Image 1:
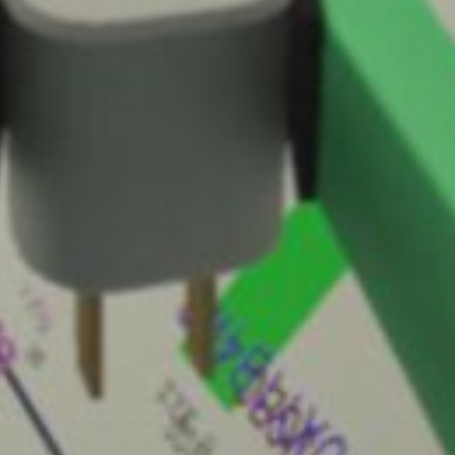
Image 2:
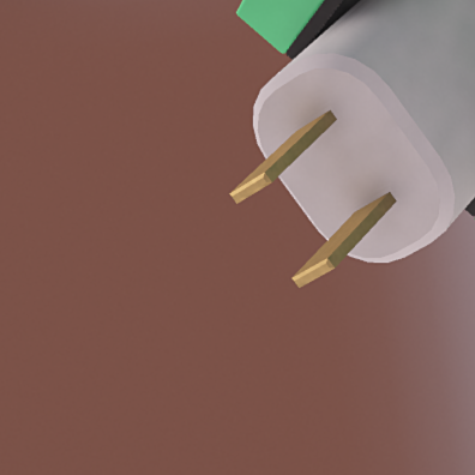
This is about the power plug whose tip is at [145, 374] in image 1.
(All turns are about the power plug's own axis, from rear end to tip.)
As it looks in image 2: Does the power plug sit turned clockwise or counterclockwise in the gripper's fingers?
clockwise

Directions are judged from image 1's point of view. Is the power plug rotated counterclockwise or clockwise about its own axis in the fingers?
counterclockwise

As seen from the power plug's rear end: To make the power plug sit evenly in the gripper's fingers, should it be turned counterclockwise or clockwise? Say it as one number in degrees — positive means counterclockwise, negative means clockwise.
-16

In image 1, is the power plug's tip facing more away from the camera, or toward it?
away

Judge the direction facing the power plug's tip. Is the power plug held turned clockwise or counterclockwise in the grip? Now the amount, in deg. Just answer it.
clockwise, 16°
